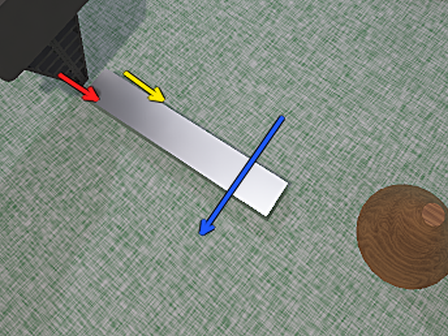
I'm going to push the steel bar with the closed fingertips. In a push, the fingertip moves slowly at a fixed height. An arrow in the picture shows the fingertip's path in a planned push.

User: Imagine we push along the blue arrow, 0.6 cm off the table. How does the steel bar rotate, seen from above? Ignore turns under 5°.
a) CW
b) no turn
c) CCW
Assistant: a
